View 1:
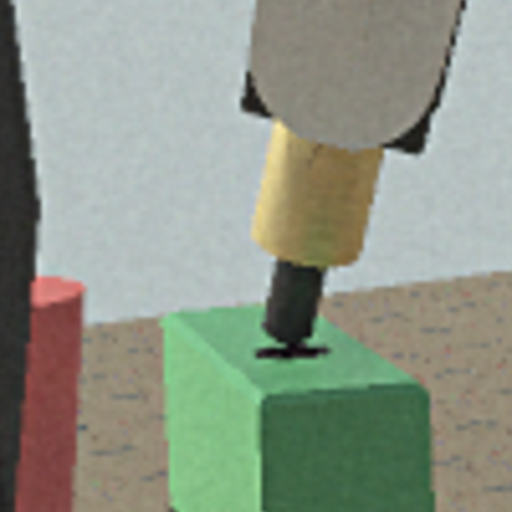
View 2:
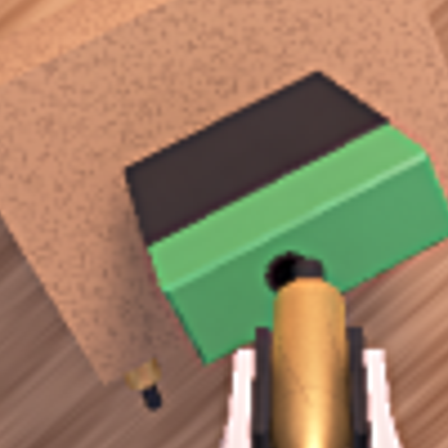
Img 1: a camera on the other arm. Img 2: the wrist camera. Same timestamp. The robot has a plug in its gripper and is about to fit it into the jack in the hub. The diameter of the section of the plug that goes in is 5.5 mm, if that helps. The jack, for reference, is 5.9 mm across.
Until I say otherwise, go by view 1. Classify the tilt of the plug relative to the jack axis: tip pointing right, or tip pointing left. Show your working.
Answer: Tip at (285, 336)
20 mm back along its center line: (323, 163)
If it were straight, that would be at (277, 147)
The difference has a component of 44.6 px right
At about 9.66 px/mm, that's 44.6 / 9.66 = 4.6 mm
Its tail end leans asin(4.6 / 20) = 13° that way, so its tip points left
Final answer: Left
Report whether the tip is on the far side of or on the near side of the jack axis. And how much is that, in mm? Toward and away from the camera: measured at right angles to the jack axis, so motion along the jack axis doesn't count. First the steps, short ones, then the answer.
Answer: View 1: tip at (285, 336), jack at (292, 352)
View 2: tip at (308, 267), jack at (288, 274)
Let g be the gap along the axis, d the offset away from view 1's camera, and s the offset to the right in view 1
s ≈ -0.6 mm
In view 1 it looks 1.6 mm out along the axis: 0.98 g + 0.19 d = 1.6
In view 2 it looks 3.6 mm across the axis (right is positive): 0.95 d - 0.3 s = 3.6
Solving: g = 0.9 mm, d = 3.6 mm
Final answer: Far side, 3.6 mm
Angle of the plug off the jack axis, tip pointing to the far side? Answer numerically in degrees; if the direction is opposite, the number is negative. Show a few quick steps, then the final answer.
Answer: If it were straight, the plug would be seen about 80° from end-on
It's seen about 64° from end-on
Its tail end leans 80 - 64 = 16° to the near side, so its tip points to the far side
Final answer: 16
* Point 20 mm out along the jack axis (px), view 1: (283, 160)
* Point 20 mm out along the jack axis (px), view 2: (315, 317)
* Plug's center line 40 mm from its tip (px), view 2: (310, 434)
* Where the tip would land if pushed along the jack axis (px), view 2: (307, 265)
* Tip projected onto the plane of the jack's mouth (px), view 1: (286, 345)
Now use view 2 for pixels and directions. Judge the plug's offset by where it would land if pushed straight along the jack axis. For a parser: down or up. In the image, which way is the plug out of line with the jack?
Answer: up
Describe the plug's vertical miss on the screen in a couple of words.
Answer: Too far up
